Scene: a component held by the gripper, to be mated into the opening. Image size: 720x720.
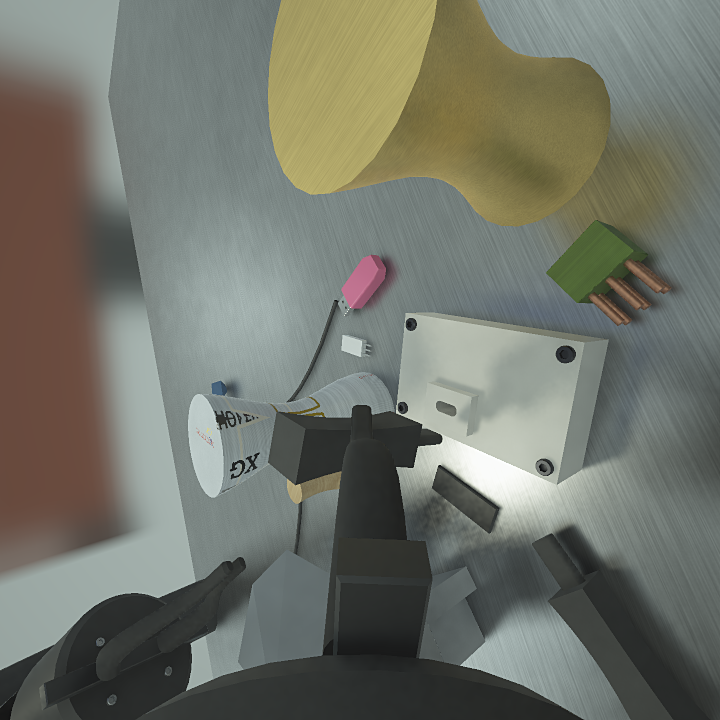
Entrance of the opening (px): (445, 408)
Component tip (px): (432, 436)
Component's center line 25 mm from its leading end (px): (394, 438)
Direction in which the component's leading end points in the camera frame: [0.75, 0.08, 0.65]
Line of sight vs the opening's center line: 40°
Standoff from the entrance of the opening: 14.1 mm
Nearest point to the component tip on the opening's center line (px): (426, 413)
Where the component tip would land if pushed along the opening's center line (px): (452, 430)
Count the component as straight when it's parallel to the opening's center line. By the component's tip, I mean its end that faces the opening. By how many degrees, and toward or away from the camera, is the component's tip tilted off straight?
4 degrees, away from the camera.
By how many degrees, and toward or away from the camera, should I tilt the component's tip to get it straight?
4 degrees, toward the camera.
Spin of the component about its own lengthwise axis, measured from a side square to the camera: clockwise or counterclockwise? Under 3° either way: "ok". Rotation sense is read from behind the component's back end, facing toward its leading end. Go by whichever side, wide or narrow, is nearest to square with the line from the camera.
Clockwise
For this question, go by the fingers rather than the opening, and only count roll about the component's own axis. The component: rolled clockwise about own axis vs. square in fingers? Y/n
No
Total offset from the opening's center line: 10.6 mm
